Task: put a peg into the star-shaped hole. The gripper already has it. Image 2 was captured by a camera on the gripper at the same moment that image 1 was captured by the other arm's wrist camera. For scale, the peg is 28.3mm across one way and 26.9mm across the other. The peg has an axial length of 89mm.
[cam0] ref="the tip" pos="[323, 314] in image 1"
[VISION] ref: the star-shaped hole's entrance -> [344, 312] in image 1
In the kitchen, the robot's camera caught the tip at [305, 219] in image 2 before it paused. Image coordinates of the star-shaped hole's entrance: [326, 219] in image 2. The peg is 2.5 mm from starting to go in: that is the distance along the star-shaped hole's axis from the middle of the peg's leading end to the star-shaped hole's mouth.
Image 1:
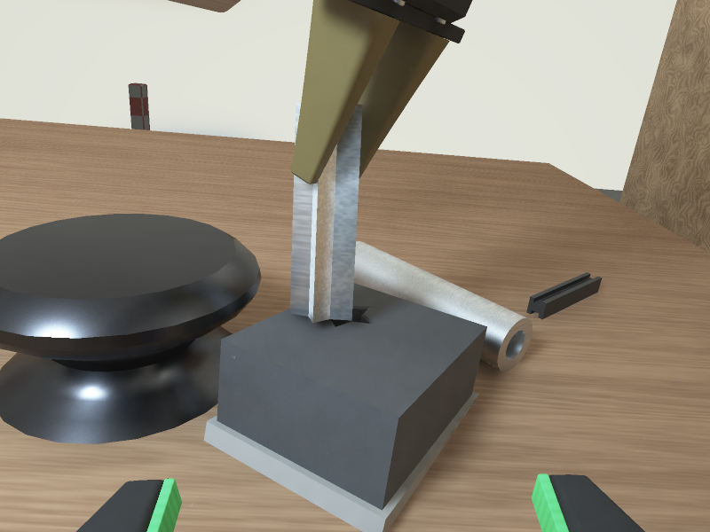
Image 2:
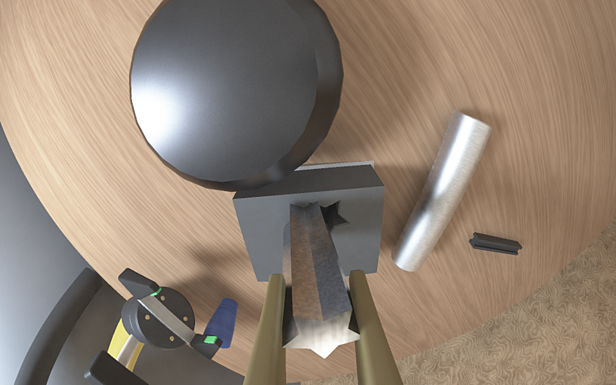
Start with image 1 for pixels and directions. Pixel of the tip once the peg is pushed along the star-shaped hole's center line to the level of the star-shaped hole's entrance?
[323, 319]

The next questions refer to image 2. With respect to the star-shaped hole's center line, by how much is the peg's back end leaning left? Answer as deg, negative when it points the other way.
-5

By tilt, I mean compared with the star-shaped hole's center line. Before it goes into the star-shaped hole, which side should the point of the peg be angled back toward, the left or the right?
It should be angled back toward the right.

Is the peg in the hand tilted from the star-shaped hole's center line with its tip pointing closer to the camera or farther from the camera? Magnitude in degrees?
Farther, 8°

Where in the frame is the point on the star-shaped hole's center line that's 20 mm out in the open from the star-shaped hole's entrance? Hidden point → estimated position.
[328, 238]

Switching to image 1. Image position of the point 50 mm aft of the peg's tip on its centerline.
[328, 200]

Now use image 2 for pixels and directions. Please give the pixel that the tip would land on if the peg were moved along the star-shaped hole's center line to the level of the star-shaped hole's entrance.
[305, 217]

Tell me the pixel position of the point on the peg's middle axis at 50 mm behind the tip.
[312, 266]

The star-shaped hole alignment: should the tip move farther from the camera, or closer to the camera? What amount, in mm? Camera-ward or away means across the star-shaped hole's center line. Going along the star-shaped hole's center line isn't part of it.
Farther, 2.4 mm

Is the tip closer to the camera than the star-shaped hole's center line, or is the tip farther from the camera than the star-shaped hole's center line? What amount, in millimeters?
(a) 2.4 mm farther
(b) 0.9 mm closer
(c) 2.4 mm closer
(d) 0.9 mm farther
c

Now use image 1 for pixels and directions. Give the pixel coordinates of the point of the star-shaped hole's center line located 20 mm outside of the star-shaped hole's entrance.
[349, 272]

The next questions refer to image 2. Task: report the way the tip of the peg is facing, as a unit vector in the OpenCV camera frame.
[-0.08, -0.32, 0.94]

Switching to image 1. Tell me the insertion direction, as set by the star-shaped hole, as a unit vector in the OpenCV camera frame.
[-0.13, 0.94, 0.31]

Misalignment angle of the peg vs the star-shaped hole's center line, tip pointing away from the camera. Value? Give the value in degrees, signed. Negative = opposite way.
-8

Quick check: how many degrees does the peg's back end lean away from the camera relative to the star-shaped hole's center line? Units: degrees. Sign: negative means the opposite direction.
8

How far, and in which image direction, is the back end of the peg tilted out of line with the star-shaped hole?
4° to the left
